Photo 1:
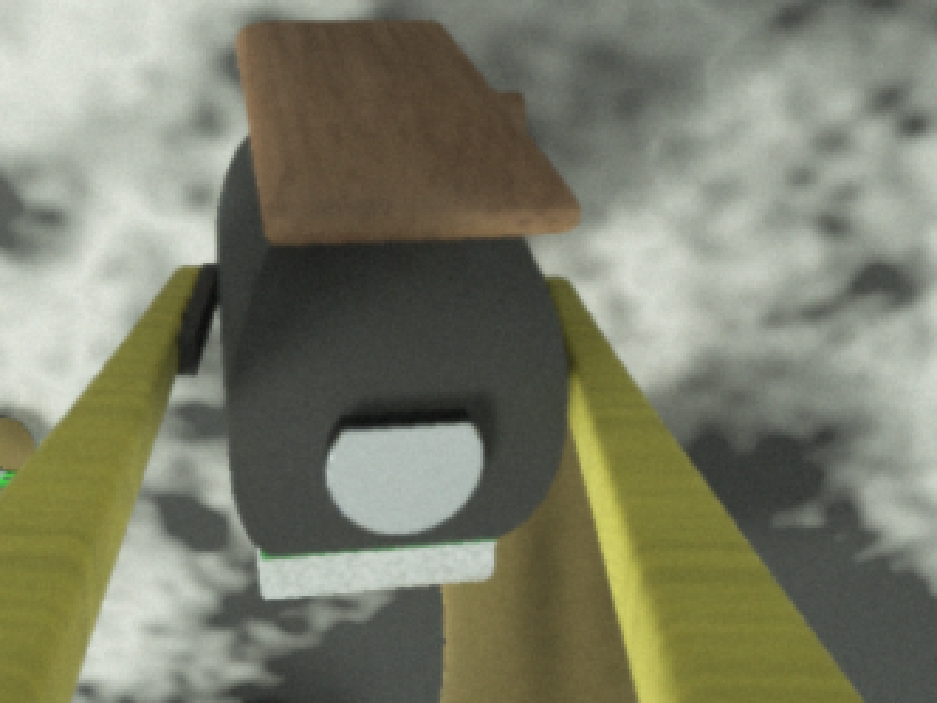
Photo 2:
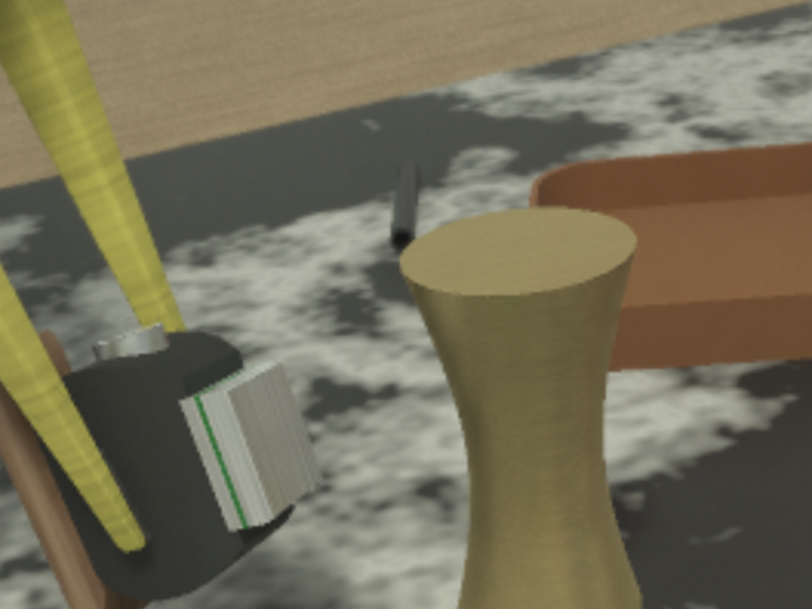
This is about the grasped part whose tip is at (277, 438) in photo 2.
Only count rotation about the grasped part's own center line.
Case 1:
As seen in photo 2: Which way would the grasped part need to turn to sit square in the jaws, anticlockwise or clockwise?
Anticlockwise
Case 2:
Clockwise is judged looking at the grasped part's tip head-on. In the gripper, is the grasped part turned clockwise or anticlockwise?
Clockwise
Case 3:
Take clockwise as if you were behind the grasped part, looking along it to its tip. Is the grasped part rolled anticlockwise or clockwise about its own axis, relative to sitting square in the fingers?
Anticlockwise
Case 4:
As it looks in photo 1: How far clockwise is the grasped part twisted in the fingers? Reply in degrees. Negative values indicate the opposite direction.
-9
